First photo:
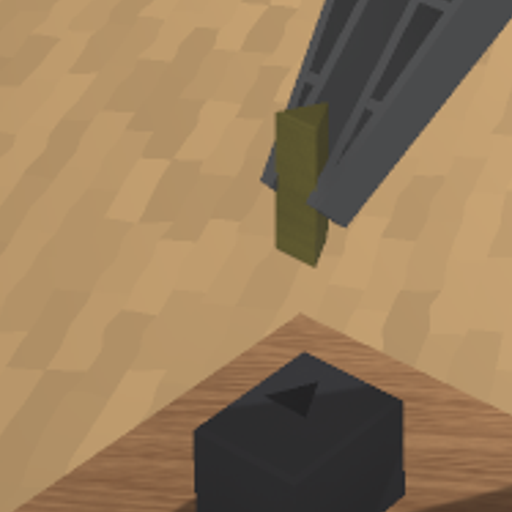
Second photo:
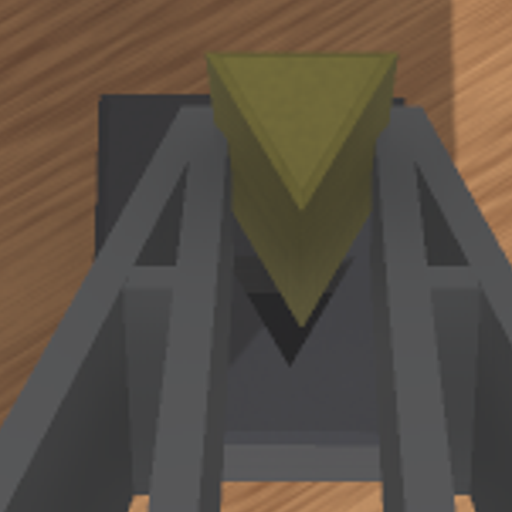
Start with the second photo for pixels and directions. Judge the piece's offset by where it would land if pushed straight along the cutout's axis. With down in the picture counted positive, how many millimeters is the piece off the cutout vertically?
5 mm

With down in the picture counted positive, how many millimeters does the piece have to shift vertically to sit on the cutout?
-5 mm

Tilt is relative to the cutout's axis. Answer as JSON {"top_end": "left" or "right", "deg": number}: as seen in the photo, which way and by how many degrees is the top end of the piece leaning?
{"top_end": "left", "deg": 2}
